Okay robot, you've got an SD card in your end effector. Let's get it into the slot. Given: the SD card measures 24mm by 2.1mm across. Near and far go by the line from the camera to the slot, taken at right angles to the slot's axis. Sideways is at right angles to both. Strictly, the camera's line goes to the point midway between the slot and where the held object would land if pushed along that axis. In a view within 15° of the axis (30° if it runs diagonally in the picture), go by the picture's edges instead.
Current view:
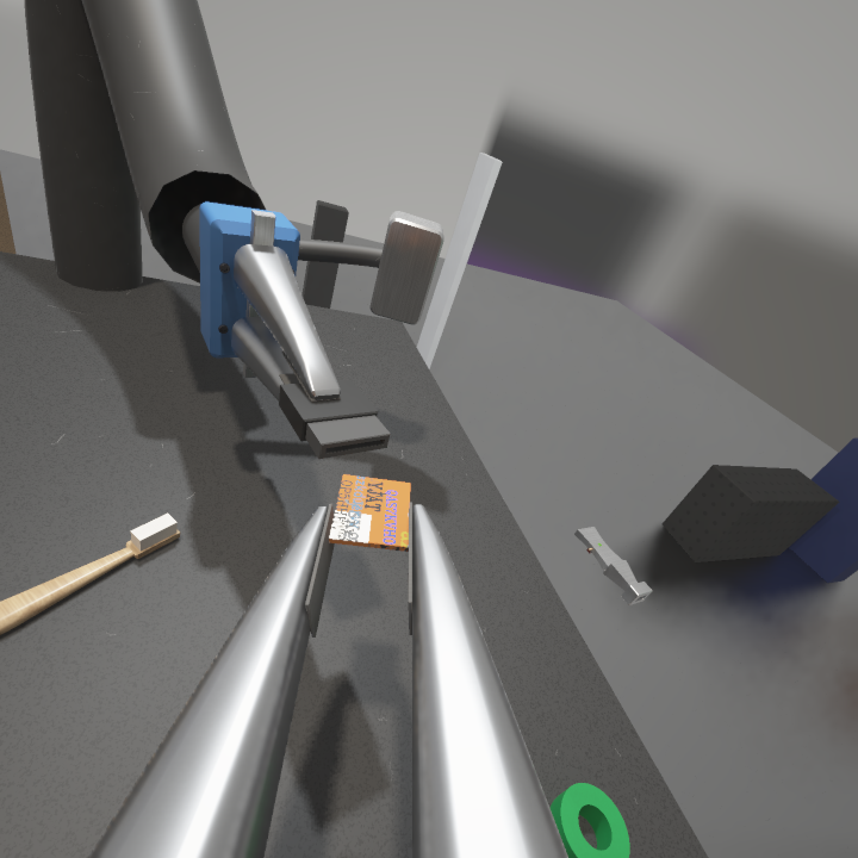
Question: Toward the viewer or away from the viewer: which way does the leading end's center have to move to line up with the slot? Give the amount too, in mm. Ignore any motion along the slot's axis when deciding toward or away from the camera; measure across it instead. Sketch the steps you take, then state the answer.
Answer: Leading end at (376, 480), slot at (356, 446)
Gap along the axis ≈ 18.1 mm
Pushed straight in, it lands at (355, 450)
Its miss has a component of 3.0 px away from the viewer
Scale that way ≈ 1.82 px/mm
Offset = 3.0 / 1.82 = 1.6 mm
=> 1.6 mm toward
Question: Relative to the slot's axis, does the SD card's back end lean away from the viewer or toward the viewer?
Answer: toward
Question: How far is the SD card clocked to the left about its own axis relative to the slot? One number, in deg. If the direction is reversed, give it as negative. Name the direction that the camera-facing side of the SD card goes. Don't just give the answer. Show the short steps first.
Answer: Across its leading end, its midline runs from (343, 476) to (409, 484)
Matched to the slot, that would run from (343, 475) to (409, 486)
So it's rolled about 2° to the left
=> 2
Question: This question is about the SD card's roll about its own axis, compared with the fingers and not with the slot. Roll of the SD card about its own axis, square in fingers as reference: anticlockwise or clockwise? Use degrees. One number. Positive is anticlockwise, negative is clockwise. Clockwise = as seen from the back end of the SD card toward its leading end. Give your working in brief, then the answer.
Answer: Across its leading end, its midline runs from (343, 476) to (409, 484)
Square in the fingers, that would run from (343, 481) to (410, 480)
So it's rolled about 10° clockwise
=> -10
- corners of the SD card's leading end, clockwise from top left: (343, 473), (410, 482), (409, 487), (342, 478)
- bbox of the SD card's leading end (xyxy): [342, 473, 410, 487]
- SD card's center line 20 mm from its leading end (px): (372, 518)
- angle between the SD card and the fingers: 0 degrees
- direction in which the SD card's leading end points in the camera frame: [-0.03, -0.52, 0.85]
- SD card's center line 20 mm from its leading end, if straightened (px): (404, 518)
